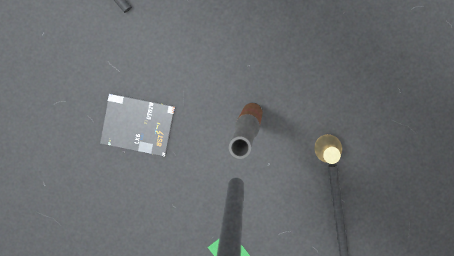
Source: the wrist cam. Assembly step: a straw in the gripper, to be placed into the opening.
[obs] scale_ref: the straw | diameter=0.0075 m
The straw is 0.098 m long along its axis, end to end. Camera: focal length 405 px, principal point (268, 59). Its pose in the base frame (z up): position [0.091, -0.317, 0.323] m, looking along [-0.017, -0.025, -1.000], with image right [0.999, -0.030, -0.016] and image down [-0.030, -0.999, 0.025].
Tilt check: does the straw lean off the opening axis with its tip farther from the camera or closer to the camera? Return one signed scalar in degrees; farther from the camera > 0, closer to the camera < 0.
0
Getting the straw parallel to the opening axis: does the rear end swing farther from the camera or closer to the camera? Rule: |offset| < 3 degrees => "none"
none
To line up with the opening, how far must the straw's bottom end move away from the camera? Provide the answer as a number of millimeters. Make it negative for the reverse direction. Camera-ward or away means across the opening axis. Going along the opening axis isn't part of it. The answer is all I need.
-12
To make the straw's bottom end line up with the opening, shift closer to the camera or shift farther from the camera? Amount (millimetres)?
12 mm closer
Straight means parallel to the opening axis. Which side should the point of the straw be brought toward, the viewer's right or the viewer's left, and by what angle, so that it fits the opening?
The viewer's right, 3°
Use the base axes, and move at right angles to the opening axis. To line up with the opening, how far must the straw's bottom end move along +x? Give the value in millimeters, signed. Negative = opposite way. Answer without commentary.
1
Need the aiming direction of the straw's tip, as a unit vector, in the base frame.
[-0.06, 0.02, -1.00]
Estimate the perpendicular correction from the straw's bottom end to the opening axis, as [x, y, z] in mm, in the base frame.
[0.5, 12.9, 0.0]
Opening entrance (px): (240, 147)
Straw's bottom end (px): (236, 185)
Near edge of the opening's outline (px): (242, 139)
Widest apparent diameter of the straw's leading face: 16 px
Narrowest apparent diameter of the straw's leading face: 16 px
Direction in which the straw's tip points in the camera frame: [-0.04, -0.04, 1.00]
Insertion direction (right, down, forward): [0.02, -0.03, 1.00]
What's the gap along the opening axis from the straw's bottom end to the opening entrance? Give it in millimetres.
Can't tell exactly from nearly end-on: probably 3 to 25 mm. A side view would help.
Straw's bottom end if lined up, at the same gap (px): (236, 157)
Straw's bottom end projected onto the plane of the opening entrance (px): (239, 172)
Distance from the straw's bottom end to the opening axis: 13 mm
